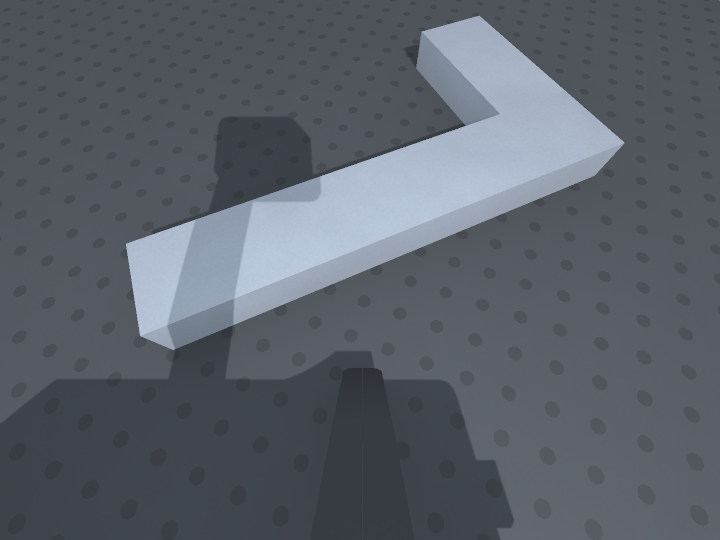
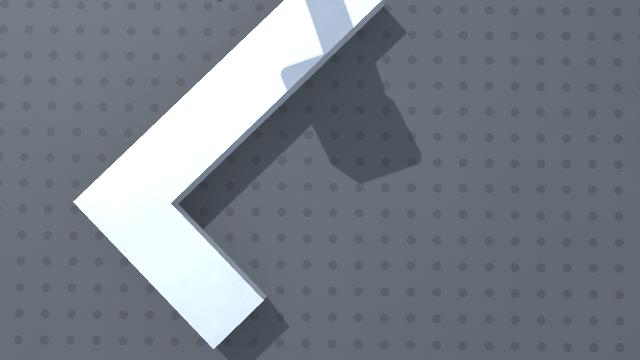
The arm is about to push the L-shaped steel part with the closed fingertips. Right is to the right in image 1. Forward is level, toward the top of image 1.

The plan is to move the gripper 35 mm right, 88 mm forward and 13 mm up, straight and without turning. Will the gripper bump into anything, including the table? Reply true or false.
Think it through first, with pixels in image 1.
Path of the gripper's tip: (362, 374) to (460, 111)
Height above the table: 4 mm to 18 mm
After 40 mm, a finger hits the L-shaped steel part at (398, 239).
Answer: true
